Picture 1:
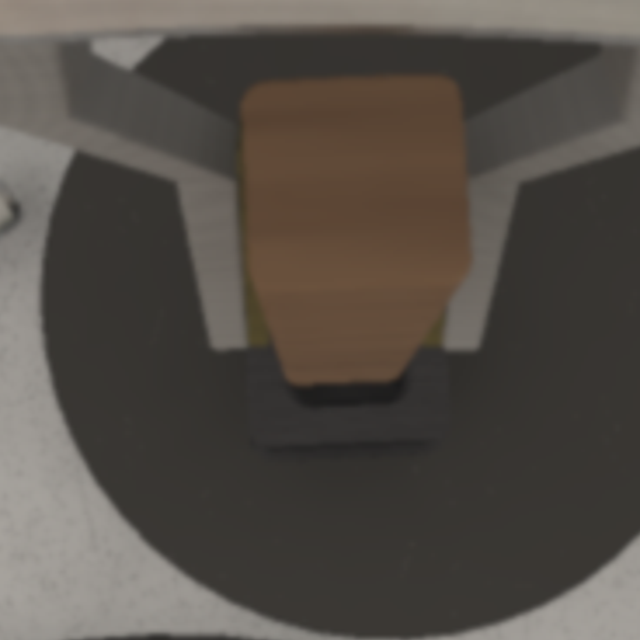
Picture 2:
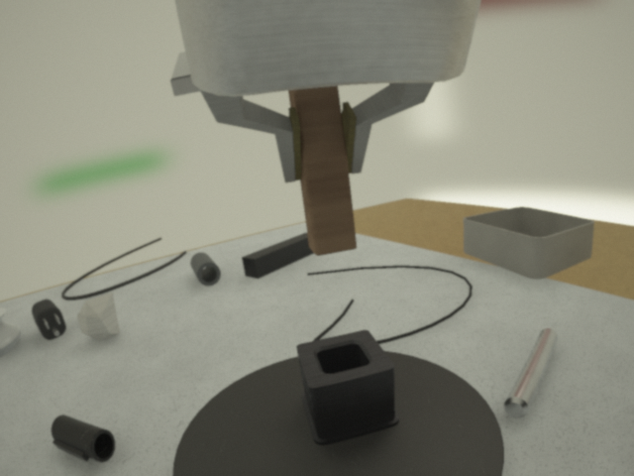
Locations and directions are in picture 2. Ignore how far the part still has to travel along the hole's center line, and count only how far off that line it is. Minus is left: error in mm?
1.1 mm

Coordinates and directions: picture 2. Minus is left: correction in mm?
-1.1 mm

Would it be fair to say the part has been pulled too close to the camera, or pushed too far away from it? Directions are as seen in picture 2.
pushed

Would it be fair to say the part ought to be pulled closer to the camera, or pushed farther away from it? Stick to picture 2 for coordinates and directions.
pulled
